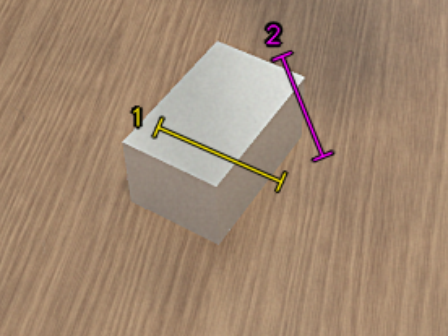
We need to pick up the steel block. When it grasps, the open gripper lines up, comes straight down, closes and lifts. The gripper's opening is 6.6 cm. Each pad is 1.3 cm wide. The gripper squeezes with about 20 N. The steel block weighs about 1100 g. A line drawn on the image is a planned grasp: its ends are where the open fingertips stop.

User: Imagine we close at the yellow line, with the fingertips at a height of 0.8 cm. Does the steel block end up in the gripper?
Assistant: Yes.
